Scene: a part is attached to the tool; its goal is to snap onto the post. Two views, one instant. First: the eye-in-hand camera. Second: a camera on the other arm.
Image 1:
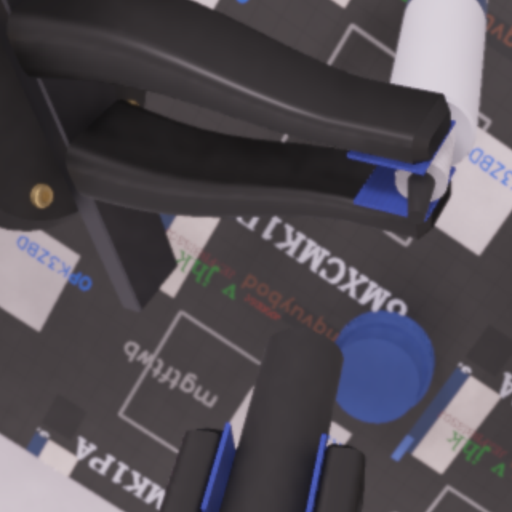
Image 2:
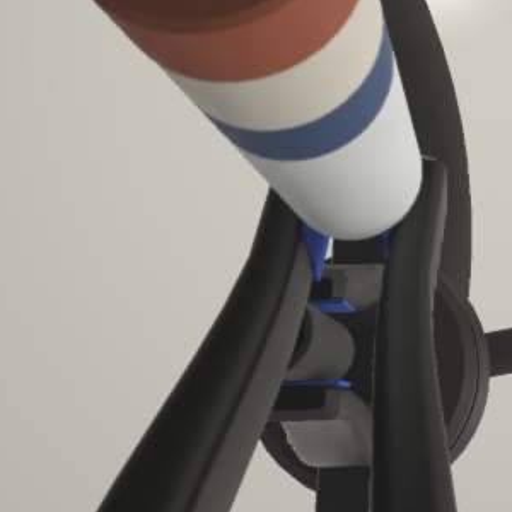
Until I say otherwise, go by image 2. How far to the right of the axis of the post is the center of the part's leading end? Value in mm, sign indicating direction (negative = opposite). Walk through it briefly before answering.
Leading end at (272, 332), post at (375, 210)
Gap along the axis ≈ 17.4 mm
Pushed straight on, it lands at (246, 321)
Its miss has a component of 118.8 px left
Scale that way ≈ 6.54 px/mm
Offset = 118.8 / 6.54 = 18.2 mm
So: -18.2
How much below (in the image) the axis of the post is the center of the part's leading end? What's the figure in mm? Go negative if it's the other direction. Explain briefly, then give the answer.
Leading end at (272, 332), post at (375, 210)
Gap along the axis ≈ 17.4 mm
Pushed straight on, it lands at (246, 321)
Its miss has a component of 112.4 px toward the bottom of the picture
Scale that way ≈ 6.69 px/mm
Offset = 112.4 / 6.69 = 16.8 mm
So: +16.8
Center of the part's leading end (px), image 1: (304, 353)
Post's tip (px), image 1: (416, 217)
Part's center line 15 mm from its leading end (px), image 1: (287, 425)
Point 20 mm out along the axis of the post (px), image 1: (403, 304)
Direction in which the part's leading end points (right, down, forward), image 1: [0.10, -0.75, 0.65]
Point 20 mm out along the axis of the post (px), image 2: (388, 234)
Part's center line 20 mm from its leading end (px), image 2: (295, 341)
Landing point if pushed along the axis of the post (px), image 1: (322, 280)
